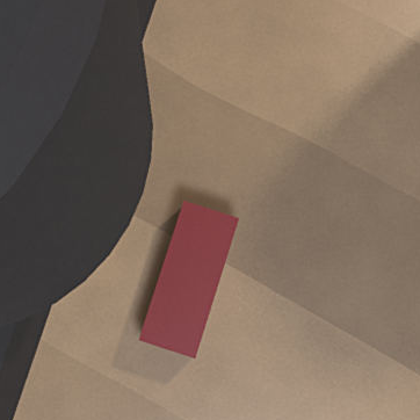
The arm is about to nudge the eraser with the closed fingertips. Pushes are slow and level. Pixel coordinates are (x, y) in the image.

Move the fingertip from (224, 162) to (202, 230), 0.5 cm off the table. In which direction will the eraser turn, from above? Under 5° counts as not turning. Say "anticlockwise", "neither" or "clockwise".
neither
